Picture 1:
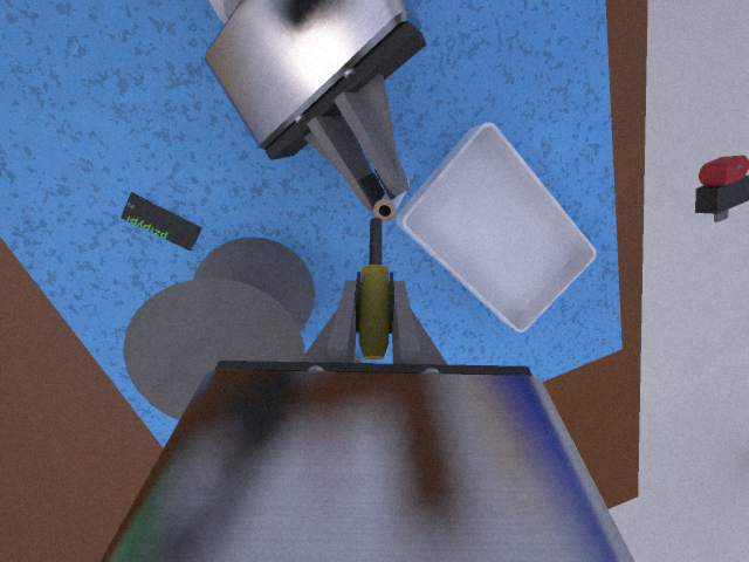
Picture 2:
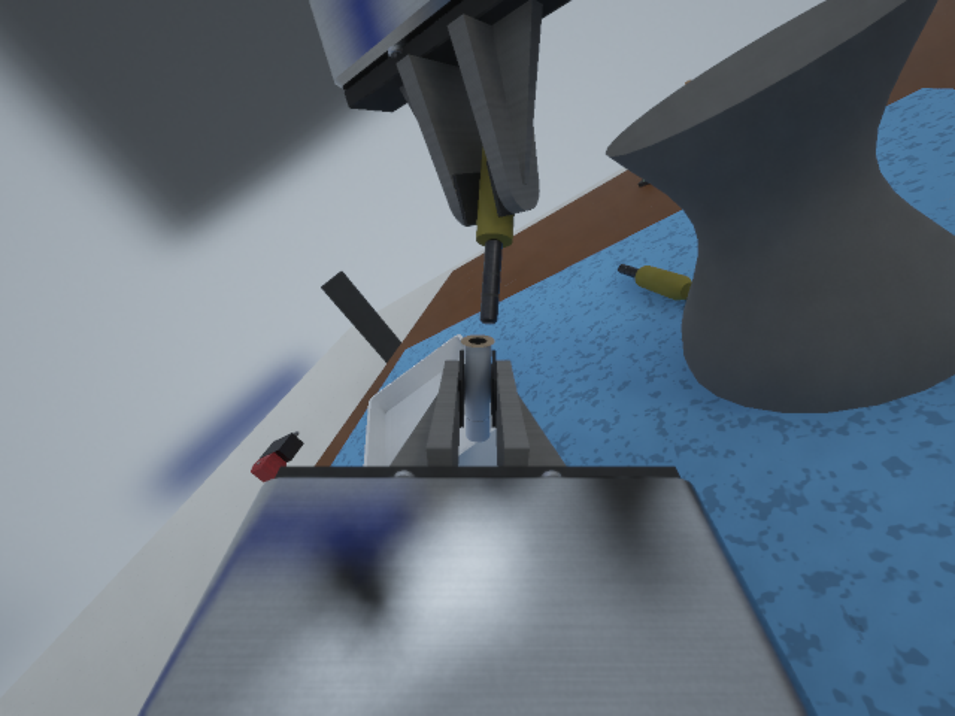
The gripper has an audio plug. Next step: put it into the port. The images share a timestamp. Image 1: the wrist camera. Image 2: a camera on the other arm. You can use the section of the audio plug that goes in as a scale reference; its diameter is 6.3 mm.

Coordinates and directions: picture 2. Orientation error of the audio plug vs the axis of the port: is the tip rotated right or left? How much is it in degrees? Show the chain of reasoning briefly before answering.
Tip at (488, 323)
30 mm back along its center line: (494, 241)
If it were straight, that would be at (489, 234)
The difference has a component of 5.6 px right
At about 2.95 px/mm, that's 5.6 / 2.95 = 1.9 mm
Its back end leans asin(1.9 / 30) = 4° that way, so its tip points left
=> left, 4°

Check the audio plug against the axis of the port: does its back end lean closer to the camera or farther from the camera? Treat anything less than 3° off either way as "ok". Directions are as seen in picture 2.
farther

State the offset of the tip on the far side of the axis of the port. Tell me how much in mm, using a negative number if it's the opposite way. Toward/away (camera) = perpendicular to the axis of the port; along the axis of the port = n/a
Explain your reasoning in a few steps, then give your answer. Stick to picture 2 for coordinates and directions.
Picture 2: tip at (488, 323), port at (477, 340)
Picture 1: tip at (376, 219), port at (384, 210)
Let g be the gap along the axis, d the offset away from picture 2's camera, and s the offset to the right in picture 2
s ≈ 3.7 mm
In picture 2 it looks 6.2 mm out along the axis: 0.93 g + 0.38 d - 0.01 s = 6.2
In picture 1 it looks -1.4 mm across the axis (right is positive): 0.89 d - 0.46 s = -1.4
Solving: g = 6.6 mm, d = 0.3 mm
=> 0.3
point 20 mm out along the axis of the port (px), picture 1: (374, 228)
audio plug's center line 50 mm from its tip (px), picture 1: (374, 310)
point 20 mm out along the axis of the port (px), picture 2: (477, 285)
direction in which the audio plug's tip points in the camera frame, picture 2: [-0.07, 0.99, -0.09]
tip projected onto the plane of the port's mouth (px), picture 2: (488, 340)
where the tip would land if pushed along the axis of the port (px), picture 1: (379, 214)

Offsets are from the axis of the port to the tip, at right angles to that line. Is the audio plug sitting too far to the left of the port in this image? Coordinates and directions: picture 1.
Yes

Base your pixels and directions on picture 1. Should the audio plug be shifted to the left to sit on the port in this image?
No

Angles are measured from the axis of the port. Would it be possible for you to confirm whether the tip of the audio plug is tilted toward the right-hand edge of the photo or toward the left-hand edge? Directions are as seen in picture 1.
It is tilted toward the left-hand edge.

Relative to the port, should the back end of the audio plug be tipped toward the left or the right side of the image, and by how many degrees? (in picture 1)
Toward the left side, 13 degrees
